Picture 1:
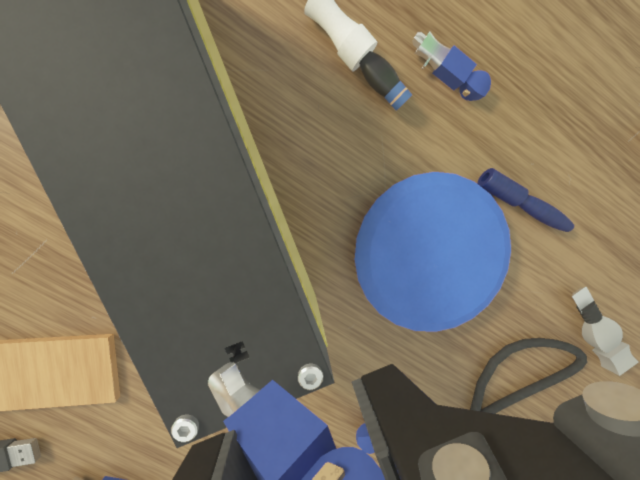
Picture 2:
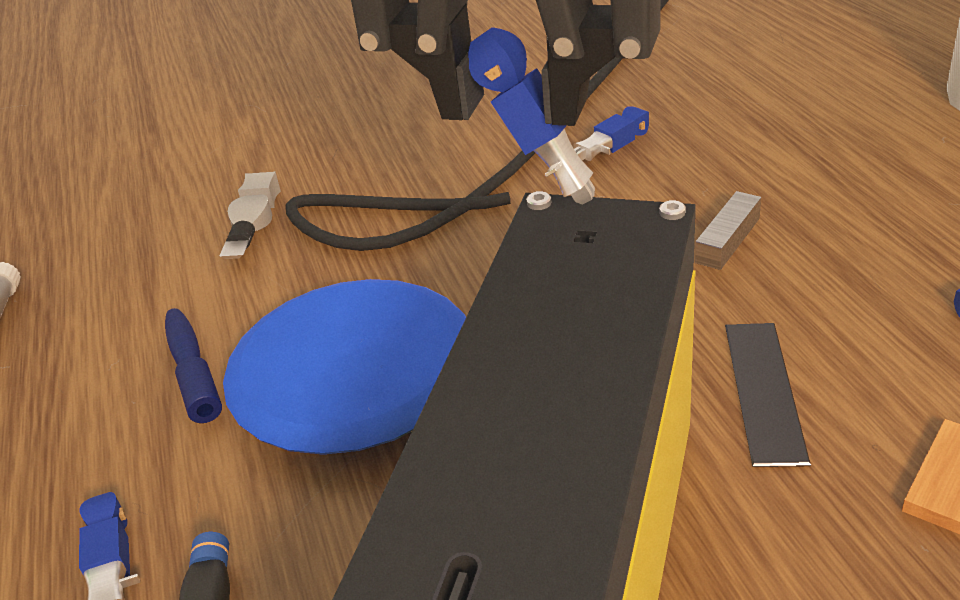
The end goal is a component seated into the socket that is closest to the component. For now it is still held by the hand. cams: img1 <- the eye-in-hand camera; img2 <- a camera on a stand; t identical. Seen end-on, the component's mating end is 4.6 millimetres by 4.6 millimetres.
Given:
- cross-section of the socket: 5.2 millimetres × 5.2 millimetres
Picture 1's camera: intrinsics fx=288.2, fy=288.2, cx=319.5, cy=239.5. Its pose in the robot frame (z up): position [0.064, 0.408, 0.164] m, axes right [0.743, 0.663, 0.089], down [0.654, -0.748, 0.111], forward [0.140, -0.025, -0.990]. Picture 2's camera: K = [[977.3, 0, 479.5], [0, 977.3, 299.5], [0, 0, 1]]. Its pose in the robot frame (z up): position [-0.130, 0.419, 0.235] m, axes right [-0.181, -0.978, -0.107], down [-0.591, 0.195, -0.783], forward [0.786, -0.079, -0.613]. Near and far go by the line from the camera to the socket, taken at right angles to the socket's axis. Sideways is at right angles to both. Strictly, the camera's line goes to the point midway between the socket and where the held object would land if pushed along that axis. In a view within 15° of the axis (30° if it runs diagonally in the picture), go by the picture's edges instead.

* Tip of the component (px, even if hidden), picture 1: (221, 379)
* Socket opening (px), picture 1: (237, 352)
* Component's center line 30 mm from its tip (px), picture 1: (294, 460)
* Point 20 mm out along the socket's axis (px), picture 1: (218, 401)
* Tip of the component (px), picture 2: (588, 199)
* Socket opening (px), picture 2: (585, 236)
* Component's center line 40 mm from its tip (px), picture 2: (502, 67)
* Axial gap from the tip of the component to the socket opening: 12 mm
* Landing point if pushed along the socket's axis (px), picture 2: (590, 237)
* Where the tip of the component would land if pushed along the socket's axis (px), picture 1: (232, 354)
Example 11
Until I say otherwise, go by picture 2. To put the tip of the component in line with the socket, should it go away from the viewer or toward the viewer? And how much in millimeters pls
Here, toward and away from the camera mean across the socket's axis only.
0 mm
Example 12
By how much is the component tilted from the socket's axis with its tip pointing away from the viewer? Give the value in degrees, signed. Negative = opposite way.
-19
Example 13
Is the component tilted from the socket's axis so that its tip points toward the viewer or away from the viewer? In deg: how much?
Toward, 19°
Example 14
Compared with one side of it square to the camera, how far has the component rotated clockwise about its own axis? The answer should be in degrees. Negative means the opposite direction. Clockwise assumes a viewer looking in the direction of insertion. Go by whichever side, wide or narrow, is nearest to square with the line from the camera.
25
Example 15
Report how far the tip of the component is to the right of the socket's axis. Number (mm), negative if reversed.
1
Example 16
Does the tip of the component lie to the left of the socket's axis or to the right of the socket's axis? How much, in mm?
Right, 1 mm
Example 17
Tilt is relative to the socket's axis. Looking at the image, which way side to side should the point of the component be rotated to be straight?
Left
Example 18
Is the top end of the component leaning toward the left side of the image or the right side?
Left side
